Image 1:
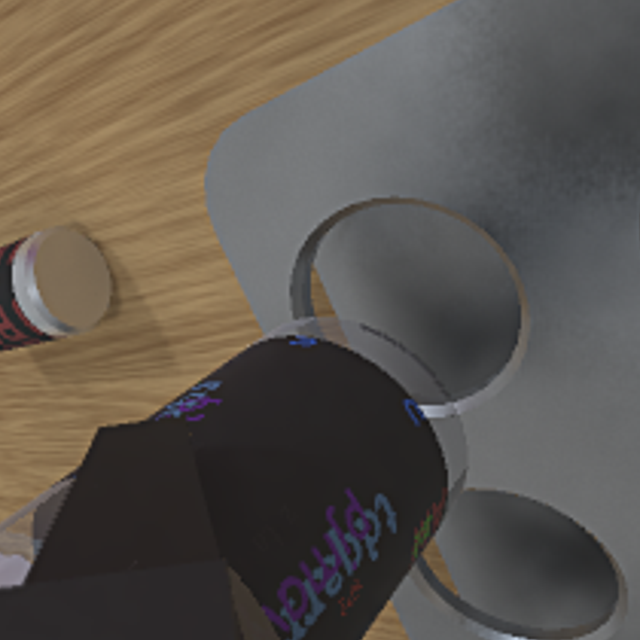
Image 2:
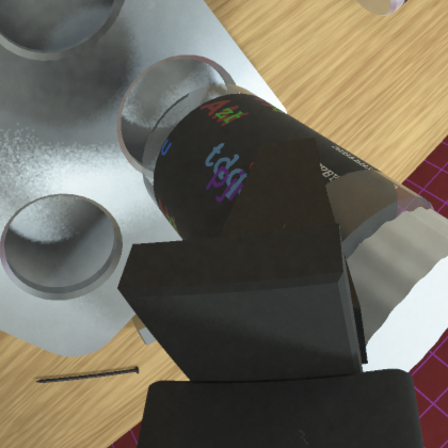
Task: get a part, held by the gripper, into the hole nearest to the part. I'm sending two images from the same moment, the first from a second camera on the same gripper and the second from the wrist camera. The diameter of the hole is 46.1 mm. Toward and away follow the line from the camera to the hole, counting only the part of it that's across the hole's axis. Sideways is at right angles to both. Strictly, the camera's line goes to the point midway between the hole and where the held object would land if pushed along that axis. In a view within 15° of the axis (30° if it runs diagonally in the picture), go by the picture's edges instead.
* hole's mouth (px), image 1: (398, 316)
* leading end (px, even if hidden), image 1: (346, 428)
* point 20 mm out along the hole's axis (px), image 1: (360, 363)
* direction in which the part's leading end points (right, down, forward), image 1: [0.62, -0.45, 0.64]
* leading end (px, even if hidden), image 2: (207, 151)
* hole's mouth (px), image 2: (182, 121)
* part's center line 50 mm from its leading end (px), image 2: (317, 247)
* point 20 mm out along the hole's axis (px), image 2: (203, 141)
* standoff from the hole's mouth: 34.3 mm
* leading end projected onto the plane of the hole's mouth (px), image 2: (170, 114)
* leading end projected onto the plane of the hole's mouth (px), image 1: (414, 338)
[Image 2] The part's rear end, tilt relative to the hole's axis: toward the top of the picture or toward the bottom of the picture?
down
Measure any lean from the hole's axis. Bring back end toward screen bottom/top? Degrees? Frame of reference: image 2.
Toward screen top, 4°
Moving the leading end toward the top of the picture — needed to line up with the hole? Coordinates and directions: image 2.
no
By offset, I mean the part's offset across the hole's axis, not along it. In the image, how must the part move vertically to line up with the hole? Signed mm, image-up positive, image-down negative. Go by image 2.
-4.0 mm
